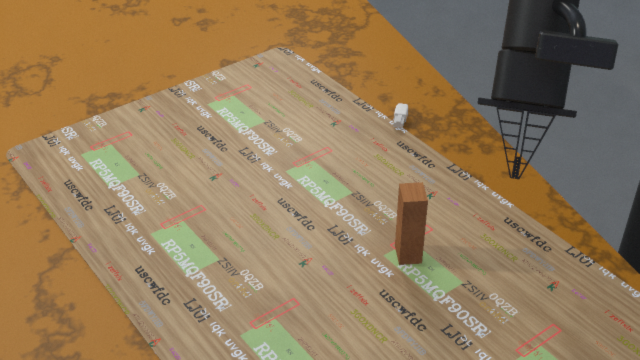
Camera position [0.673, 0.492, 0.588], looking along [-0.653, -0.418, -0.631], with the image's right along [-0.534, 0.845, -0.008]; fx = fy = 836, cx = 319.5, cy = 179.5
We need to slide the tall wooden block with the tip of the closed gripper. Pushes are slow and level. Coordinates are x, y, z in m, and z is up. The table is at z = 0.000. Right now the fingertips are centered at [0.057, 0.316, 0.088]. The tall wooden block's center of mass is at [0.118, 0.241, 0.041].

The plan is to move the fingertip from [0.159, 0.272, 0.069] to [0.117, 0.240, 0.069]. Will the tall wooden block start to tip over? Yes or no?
Yes
